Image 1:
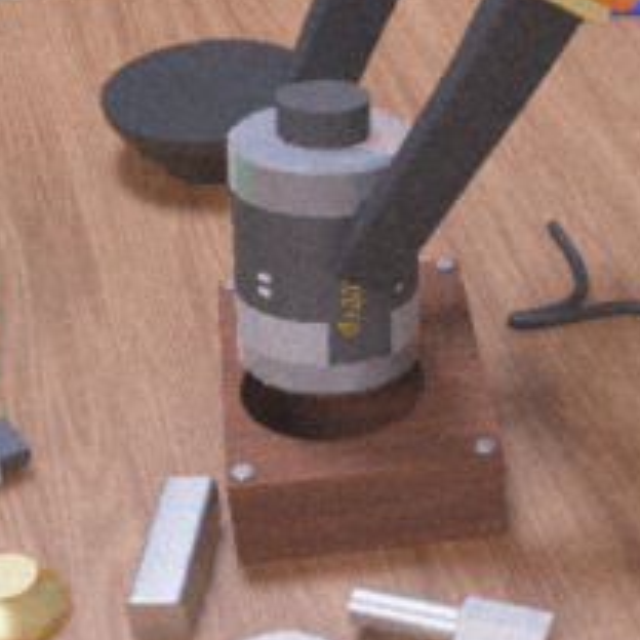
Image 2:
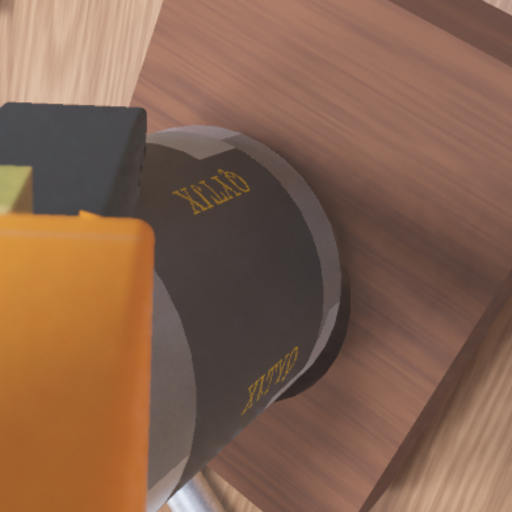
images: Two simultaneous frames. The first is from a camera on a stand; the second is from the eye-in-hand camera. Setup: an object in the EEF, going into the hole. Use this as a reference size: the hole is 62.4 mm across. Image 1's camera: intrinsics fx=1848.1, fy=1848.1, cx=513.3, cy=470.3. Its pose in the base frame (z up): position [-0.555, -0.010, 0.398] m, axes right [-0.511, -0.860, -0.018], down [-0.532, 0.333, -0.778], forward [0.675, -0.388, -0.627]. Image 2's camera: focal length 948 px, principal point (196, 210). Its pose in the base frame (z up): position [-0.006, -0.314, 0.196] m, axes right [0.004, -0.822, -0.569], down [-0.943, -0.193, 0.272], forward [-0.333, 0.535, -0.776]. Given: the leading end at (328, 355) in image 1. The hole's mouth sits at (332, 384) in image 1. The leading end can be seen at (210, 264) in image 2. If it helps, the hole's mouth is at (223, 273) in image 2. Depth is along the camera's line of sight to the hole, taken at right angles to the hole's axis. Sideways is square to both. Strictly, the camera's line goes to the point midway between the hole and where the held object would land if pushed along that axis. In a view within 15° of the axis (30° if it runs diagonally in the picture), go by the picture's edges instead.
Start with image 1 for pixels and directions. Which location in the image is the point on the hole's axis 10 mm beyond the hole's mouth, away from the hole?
(330, 360)
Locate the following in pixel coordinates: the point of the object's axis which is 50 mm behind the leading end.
(325, 216)
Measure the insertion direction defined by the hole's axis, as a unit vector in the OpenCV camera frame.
[0.02, 0.78, 0.63]
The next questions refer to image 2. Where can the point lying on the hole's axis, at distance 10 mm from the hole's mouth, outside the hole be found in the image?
(197, 288)
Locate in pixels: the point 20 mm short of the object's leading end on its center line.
(163, 289)
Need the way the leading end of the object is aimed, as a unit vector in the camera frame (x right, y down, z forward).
[0.47, -0.20, 0.86]
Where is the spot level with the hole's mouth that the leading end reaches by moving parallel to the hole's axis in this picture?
(230, 252)
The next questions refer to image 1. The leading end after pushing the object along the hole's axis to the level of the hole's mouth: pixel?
(330, 374)
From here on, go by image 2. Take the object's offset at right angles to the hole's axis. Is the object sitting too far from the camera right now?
No
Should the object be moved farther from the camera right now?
Yes
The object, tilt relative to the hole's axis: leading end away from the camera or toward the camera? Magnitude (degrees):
Away, 9°
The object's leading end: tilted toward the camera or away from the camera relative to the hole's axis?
Away
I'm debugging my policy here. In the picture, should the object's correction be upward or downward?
Downward
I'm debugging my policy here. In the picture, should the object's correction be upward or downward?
Downward
